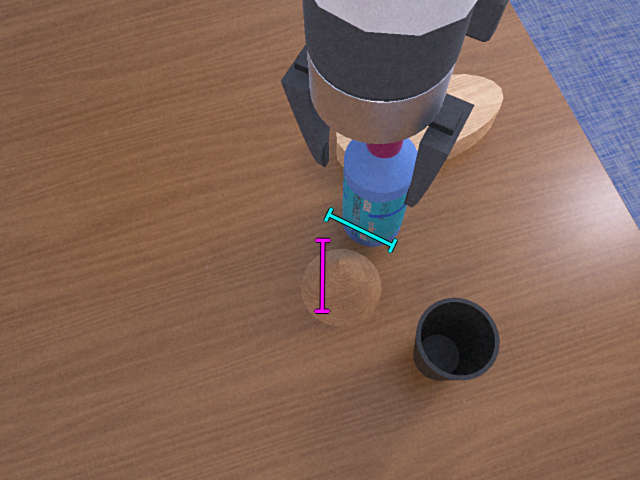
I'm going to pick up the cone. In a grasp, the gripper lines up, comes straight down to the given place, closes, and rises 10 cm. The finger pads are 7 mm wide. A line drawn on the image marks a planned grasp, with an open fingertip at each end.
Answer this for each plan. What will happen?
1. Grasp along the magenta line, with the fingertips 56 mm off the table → The fingers miss it, and close on air.
